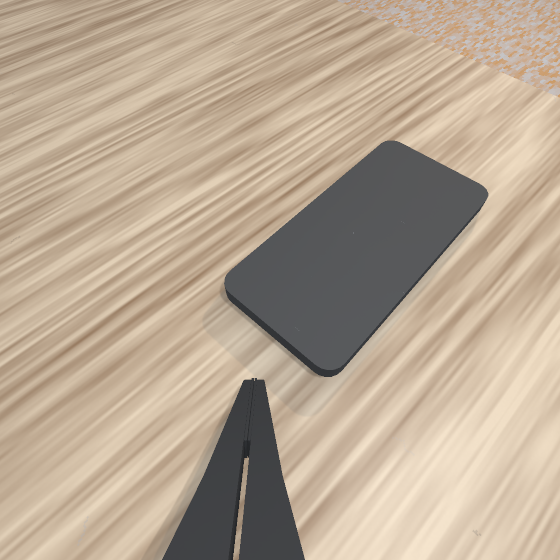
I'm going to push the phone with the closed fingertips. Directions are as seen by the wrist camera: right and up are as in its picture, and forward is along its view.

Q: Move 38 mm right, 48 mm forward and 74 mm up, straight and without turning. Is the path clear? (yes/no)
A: no
